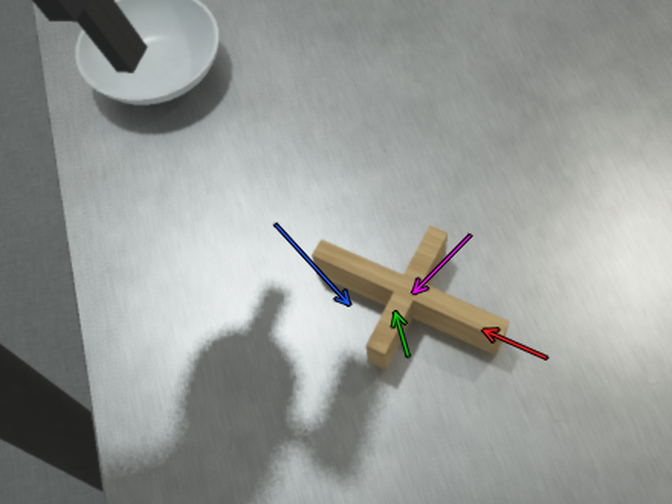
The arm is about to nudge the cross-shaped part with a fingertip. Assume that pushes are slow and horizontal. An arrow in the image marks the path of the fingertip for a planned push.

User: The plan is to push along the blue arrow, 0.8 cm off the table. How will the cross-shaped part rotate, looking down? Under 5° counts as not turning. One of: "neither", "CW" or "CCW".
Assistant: CCW
